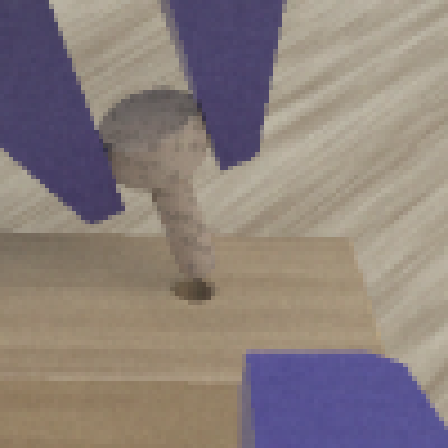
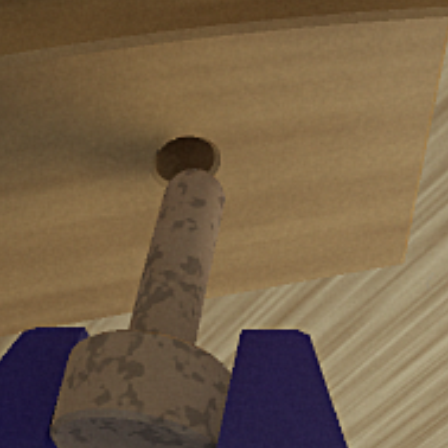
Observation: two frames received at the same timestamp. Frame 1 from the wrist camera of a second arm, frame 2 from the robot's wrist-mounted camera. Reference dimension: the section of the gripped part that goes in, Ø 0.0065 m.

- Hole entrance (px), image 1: (193, 288)
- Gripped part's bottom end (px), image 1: (201, 273)
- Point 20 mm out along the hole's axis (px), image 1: (204, 183)
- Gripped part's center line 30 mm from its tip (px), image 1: (150, 130)
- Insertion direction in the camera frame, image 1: [-0.04, 0.83, 0.55]
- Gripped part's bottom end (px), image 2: (199, 177)
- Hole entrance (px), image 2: (185, 163)
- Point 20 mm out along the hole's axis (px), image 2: (219, 302)
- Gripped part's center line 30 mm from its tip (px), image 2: (142, 432)
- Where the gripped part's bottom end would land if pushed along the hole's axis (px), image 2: (195, 161)
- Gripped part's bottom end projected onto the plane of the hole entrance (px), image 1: (199, 287)

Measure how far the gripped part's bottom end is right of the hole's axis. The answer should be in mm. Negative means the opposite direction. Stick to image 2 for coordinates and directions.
1.2

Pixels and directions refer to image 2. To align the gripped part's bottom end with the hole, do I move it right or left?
Left

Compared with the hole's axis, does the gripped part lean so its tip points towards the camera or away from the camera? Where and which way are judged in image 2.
Towards

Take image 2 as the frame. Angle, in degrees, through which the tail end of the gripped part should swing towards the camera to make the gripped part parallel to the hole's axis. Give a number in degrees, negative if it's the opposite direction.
2
